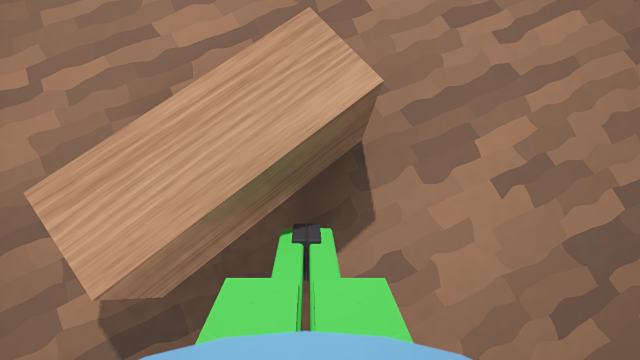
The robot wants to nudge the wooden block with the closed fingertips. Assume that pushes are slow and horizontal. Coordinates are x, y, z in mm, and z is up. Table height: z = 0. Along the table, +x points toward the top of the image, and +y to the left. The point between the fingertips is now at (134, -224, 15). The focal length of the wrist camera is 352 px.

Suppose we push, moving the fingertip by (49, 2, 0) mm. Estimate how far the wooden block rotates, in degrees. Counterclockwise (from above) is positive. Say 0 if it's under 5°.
22

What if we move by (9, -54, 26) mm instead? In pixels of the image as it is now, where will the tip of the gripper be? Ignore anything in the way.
(459, 207)

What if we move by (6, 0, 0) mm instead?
(306, 226)
